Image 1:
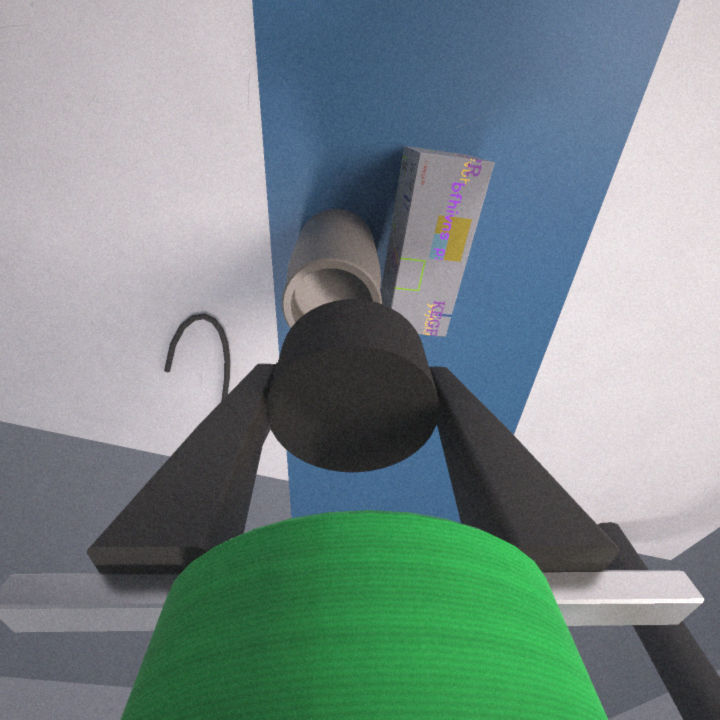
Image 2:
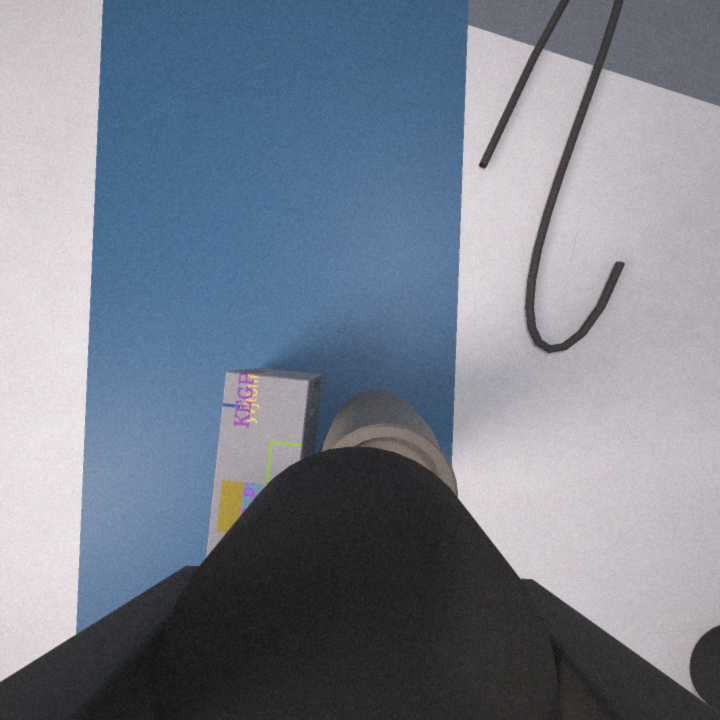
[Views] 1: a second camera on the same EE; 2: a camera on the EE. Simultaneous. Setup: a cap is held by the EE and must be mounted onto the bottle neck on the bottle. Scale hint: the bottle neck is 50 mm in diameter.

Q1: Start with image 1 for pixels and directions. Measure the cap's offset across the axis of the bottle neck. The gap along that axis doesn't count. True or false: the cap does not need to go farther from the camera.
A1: True

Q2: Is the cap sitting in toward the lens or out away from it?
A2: out

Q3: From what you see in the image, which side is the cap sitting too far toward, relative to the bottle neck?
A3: The right

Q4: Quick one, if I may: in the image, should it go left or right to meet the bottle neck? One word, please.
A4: left

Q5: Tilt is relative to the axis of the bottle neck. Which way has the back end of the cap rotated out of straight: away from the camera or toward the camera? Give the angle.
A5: Away from the camera, 2°
